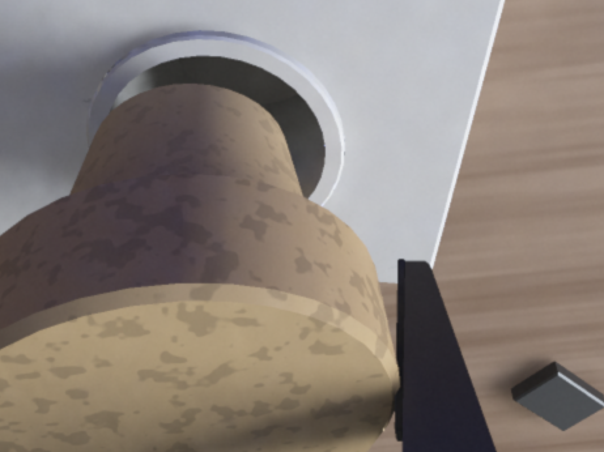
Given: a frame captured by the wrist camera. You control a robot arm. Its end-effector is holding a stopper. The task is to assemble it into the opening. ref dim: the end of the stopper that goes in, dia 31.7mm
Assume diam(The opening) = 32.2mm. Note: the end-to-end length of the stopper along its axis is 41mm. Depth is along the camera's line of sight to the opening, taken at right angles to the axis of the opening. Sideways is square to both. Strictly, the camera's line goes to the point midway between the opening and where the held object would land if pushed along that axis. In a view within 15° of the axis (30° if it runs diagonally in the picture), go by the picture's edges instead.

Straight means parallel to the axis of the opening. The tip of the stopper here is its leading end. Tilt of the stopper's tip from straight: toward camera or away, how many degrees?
Toward, 3°

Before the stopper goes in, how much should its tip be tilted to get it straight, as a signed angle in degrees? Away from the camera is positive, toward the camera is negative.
+3°

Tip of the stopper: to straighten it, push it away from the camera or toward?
Away

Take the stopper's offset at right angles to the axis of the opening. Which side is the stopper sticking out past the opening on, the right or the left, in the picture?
left

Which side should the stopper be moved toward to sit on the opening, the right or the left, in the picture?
right

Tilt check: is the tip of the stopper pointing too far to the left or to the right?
left

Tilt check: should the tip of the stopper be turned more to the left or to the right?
right
